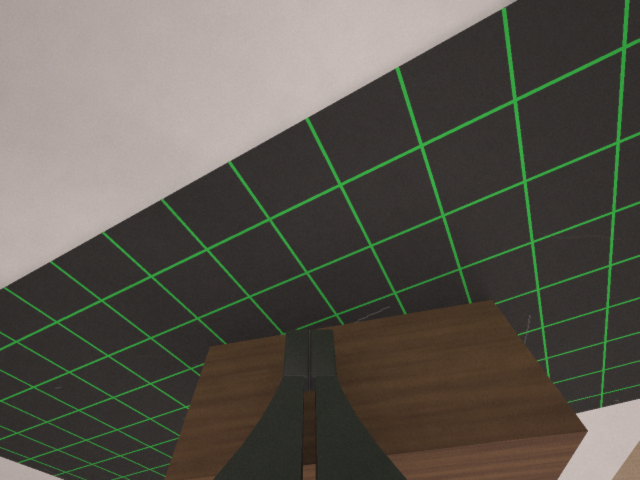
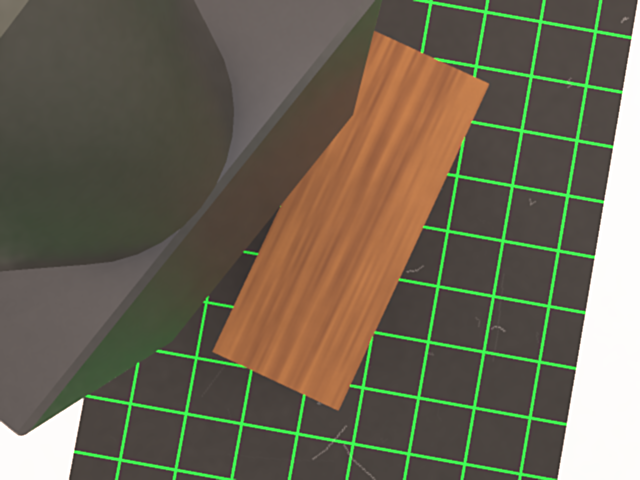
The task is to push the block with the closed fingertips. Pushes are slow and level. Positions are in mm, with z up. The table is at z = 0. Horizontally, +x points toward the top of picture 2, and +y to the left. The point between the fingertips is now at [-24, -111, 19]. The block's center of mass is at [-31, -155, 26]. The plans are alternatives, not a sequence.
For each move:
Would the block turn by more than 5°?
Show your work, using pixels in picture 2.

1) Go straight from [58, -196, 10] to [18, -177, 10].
Center of mass: [346, 221]
Path: [433, 32] to [393, 116]
The line of the push goes through the center of mass.
That leaves almost no lever to turn it.
Answer: No

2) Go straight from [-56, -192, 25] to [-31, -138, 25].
Center of mass: [346, 221]
Path: [433, 280] to [306, 221]
Looking along the push, its line passes 7 mm left of the center of mass.
Pushing on the left turns it clockwise.
Answer: Yes

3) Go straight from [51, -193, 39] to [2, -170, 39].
Center of mass: [346, 221]
Path: [447, 9] to [389, 134]
The line of the push goes through the center of mass.
That leaves almost no lever to turn it.
Answer: No

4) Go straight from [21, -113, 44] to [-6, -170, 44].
Center of mass: [346, 221]
Path: [239, 82] to [389, 151]
Looking along the push, its line passes 29 mm left of the center of mass.
Pushing on the left turns it clockwise.
Answer: Yes

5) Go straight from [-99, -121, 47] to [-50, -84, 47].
Center of mass: [346, 221]
Path: [260, 401] to [159, 269]
Looking along the push, its line passes 68 mm left of the center of mass.
Pushing on the left turns it clockwise.
Answer: Yes

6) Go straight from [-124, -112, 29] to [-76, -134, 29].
Center of mass: [346, 221]
Path: [243, 445] to [296, 329]
The line of the push goes through the center of mass.
That leaves almost no lever to turn it.
Answer: No
